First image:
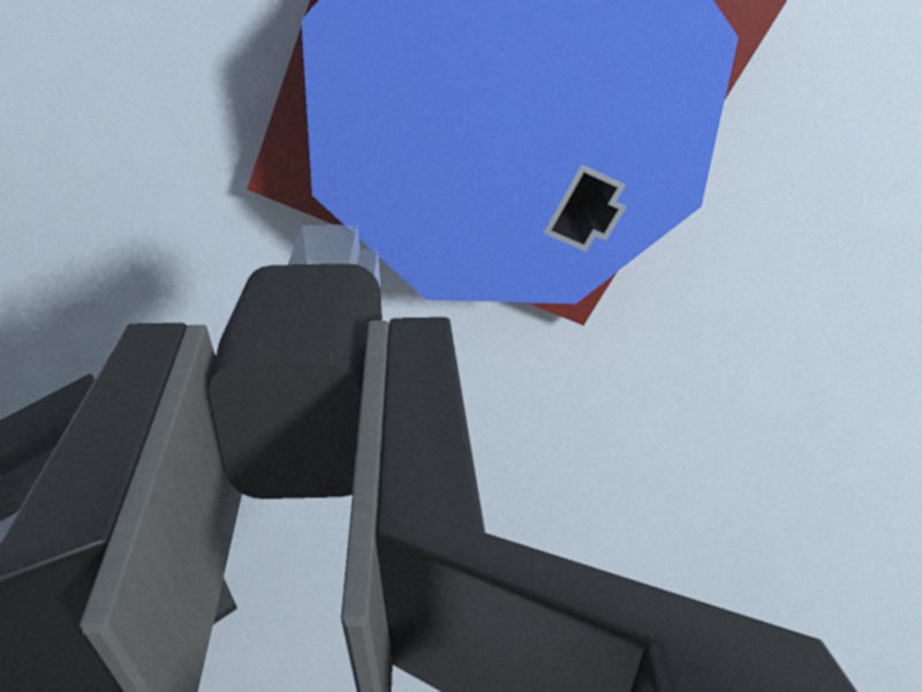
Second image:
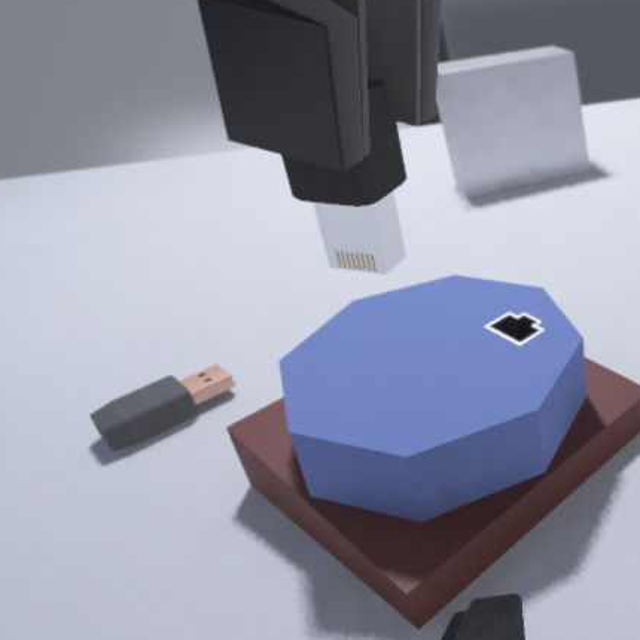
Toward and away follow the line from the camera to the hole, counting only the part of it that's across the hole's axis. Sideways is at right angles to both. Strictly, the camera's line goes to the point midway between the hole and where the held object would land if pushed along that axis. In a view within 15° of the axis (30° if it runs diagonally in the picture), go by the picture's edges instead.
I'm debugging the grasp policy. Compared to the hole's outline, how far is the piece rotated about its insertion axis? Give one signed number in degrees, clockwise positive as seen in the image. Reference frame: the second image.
-25.5°
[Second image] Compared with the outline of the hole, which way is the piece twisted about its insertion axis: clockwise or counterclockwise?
It's twisted counterclockwise.
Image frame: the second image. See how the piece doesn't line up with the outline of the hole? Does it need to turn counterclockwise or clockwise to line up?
clockwise
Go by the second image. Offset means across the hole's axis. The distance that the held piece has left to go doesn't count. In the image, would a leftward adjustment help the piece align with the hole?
No
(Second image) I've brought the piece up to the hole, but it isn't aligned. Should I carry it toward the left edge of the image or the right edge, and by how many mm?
The right edge, 27 mm
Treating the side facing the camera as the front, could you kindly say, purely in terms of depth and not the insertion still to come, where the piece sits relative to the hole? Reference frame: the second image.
In front of it
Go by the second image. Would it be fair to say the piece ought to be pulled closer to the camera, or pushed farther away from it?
pushed
